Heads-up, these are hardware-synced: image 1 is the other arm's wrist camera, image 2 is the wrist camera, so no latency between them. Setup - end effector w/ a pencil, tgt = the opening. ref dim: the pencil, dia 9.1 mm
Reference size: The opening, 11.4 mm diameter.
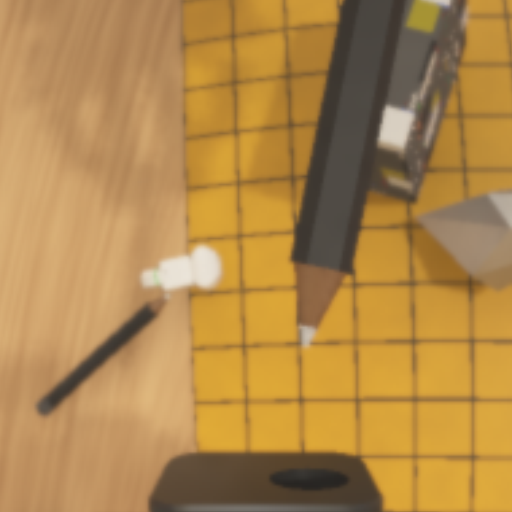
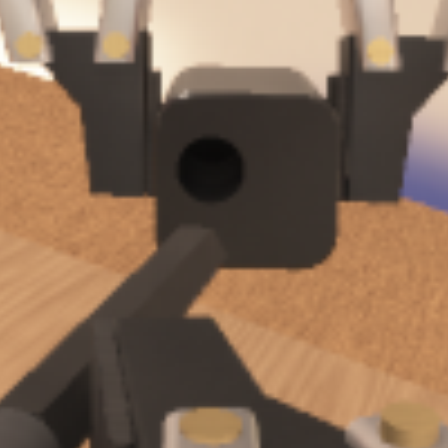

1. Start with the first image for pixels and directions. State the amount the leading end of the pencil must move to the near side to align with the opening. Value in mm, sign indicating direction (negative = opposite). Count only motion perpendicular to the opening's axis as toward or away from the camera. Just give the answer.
7.2
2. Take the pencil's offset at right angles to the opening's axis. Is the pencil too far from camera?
Yes
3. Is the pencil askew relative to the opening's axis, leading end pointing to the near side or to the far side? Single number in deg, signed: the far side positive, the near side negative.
-1
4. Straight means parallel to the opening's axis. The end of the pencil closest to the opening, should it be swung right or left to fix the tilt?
It should be swung right.
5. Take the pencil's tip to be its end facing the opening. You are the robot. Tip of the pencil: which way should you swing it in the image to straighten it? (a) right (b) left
a
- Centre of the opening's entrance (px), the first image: (309, 478)
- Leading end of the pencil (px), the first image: (304, 346)
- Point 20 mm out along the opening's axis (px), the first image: (311, 336)
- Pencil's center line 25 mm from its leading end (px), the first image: (338, 179)
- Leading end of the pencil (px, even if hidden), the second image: (212, 236)
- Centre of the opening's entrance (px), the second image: (210, 170)
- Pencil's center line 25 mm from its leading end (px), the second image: (175, 277)
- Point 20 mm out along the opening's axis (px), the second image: (209, 191)
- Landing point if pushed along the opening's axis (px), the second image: (212, 212)
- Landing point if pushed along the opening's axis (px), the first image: (303, 465)
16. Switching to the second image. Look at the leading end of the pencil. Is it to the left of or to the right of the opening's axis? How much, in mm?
0.5 mm right
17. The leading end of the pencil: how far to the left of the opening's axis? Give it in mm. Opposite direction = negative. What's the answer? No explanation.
-0.5
